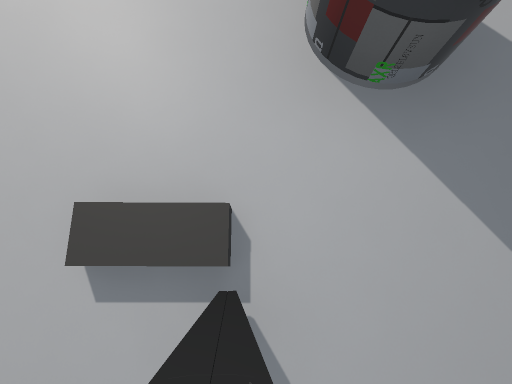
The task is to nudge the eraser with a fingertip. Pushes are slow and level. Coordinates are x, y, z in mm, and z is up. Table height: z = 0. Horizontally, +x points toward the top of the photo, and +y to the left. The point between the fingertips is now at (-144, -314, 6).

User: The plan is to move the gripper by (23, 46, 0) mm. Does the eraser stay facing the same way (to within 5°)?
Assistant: No.

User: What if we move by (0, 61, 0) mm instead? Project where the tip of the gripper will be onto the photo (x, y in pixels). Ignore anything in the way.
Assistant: (68, 307)

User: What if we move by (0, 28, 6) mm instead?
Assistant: (150, 309)
